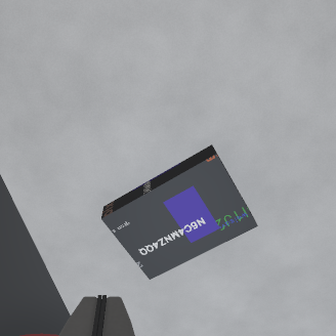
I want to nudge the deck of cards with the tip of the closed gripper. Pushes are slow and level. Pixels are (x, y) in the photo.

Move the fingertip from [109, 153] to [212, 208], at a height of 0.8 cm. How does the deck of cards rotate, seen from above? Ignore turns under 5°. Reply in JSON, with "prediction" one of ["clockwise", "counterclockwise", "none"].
{"prediction": "clockwise"}
